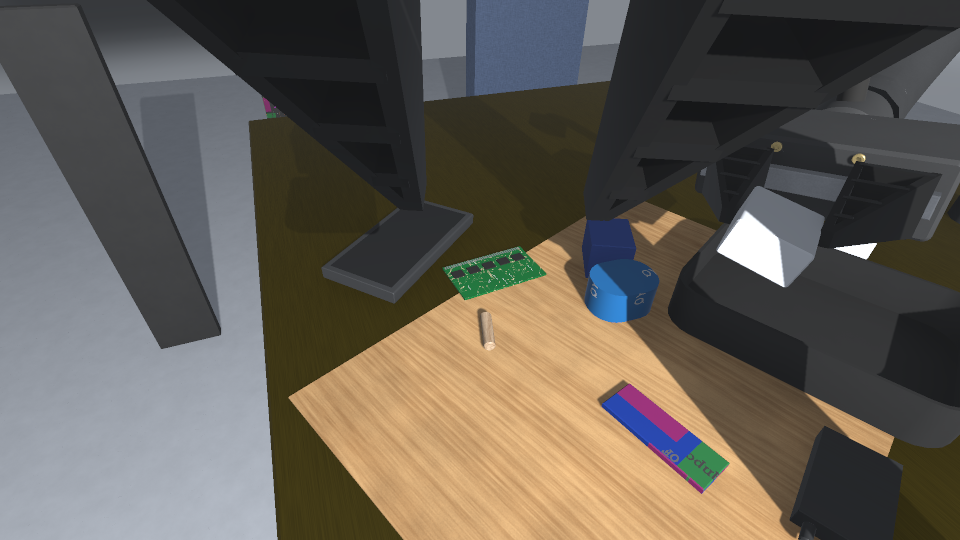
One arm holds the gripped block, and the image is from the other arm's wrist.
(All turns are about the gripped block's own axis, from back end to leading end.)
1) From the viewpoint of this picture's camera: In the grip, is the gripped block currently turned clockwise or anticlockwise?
clockwise
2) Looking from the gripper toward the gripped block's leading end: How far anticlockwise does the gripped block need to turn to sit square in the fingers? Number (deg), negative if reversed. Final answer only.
-19
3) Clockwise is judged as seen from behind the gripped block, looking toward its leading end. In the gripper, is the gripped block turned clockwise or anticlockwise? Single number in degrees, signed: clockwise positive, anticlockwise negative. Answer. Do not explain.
-19
